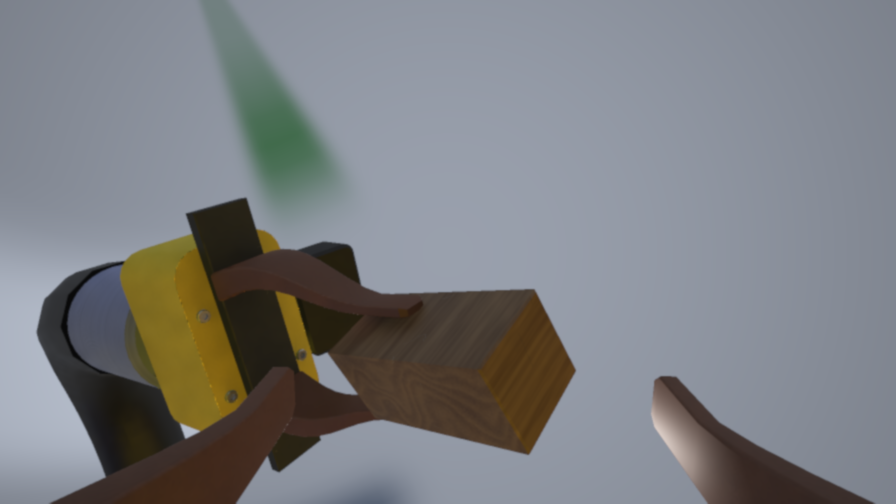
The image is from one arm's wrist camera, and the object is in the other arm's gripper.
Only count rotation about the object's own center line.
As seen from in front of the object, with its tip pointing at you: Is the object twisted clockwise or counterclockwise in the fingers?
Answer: Counterclockwise

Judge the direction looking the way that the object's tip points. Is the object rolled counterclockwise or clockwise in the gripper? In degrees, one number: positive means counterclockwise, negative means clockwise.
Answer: -17
